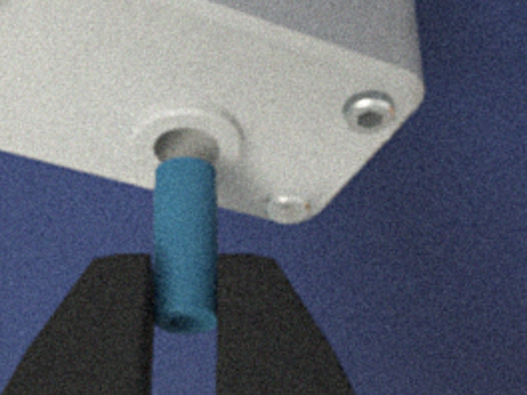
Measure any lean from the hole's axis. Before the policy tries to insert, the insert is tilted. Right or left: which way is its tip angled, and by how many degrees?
Left, 1.6 degrees

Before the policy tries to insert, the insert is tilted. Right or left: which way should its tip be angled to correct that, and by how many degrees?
Right, 1.6 degrees

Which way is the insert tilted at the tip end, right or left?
Left

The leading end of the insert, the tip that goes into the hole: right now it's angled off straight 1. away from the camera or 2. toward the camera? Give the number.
2

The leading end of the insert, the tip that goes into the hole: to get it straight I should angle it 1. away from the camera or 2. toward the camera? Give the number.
1
